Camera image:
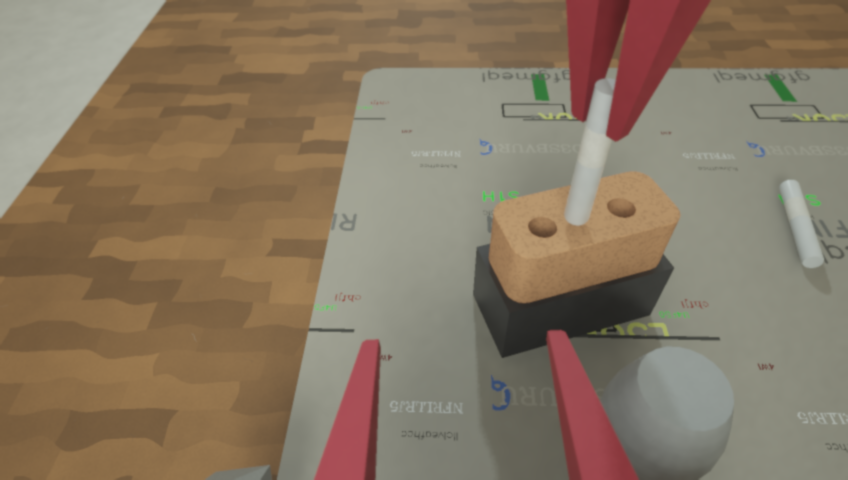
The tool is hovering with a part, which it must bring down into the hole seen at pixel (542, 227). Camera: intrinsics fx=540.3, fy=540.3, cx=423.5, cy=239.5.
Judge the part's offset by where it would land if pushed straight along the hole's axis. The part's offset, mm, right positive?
10.3 mm
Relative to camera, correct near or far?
Near
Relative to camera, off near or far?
Far
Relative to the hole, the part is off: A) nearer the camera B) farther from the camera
B
